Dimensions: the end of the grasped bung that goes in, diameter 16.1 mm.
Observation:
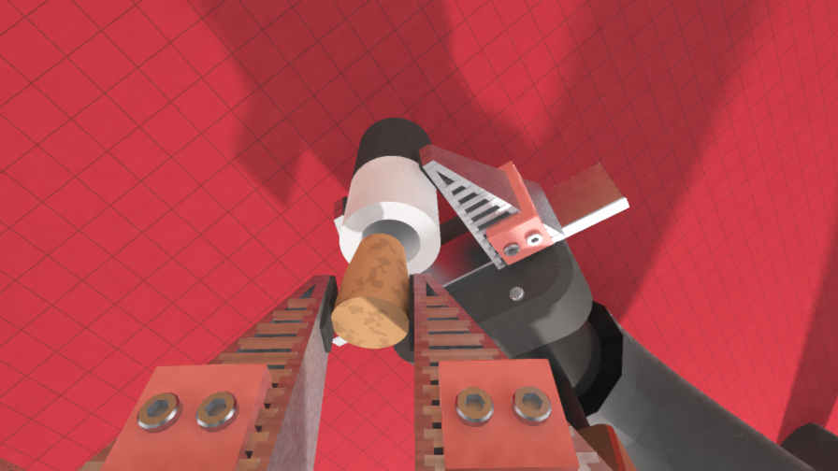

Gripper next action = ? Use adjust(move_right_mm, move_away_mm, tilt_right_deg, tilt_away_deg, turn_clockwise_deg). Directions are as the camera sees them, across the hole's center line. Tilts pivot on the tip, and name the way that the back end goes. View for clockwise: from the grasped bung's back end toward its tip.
adjust(2.3, 2.3, 2, 0, 0)

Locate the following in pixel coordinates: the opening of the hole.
x=390, y=243

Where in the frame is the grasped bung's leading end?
x=381, y=251

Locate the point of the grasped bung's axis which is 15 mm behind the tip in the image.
x=374, y=293

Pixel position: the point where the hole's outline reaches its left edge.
x=359, y=241

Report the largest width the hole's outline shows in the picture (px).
61

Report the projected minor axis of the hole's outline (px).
47

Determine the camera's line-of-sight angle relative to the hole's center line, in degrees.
39

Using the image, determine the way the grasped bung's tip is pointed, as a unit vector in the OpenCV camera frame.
[0.03, -0.62, 0.79]

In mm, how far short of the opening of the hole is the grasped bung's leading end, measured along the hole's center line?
6 mm

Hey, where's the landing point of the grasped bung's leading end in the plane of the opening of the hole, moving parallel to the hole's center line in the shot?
x=382, y=236
